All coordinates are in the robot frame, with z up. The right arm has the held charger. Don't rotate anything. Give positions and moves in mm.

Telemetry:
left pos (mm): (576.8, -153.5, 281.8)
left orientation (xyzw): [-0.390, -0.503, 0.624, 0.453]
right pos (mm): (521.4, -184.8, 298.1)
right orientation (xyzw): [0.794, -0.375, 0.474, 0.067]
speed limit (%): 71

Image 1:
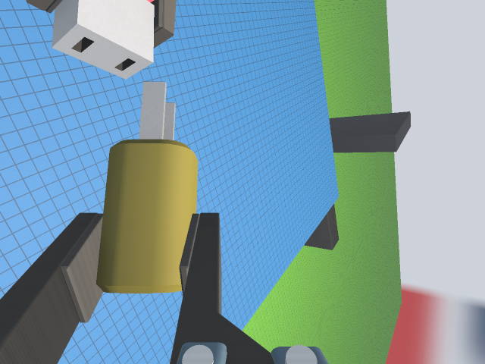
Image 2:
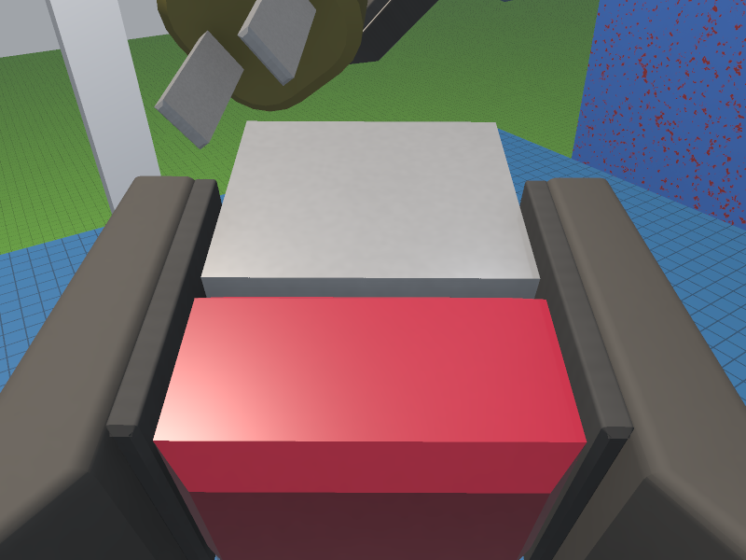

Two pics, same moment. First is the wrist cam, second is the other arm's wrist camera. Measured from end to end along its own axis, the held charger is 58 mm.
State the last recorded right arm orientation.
[0.794, -0.375, 0.474, 0.067]
